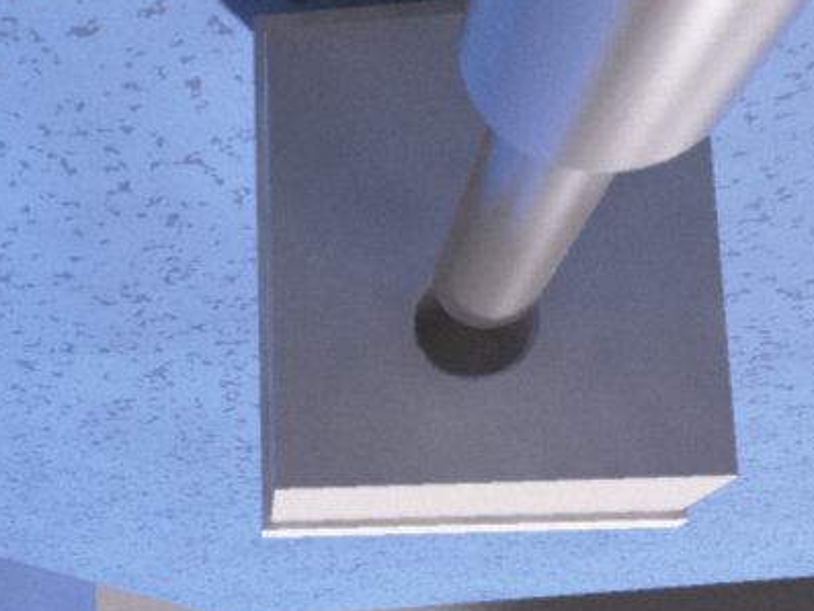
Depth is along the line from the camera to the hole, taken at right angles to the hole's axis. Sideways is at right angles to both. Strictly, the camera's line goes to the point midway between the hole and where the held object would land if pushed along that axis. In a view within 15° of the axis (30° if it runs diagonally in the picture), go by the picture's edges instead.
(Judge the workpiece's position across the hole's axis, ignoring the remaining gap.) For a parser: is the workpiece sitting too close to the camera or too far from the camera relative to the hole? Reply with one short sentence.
It is too far from the camera.
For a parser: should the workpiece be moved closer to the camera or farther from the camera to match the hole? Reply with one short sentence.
It should be moved closer to the camera.
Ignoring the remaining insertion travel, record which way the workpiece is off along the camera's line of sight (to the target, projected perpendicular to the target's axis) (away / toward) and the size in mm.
Away, 1.7 mm
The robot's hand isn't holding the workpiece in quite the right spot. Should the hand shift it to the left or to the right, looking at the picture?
It should shift it to the right.
